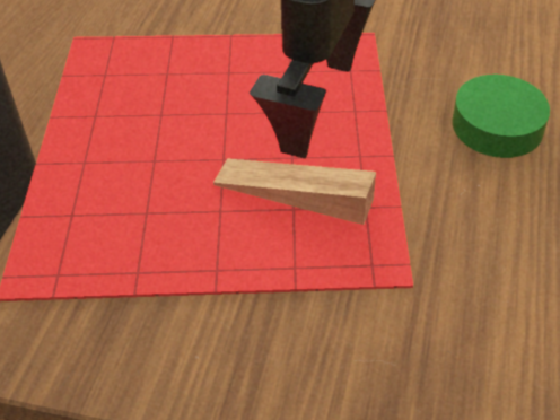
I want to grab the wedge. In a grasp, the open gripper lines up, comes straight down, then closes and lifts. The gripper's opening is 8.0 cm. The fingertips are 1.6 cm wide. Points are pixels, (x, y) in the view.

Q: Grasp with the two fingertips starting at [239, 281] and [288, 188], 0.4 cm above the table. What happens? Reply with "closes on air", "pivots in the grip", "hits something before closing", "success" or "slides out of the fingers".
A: hits something before closing
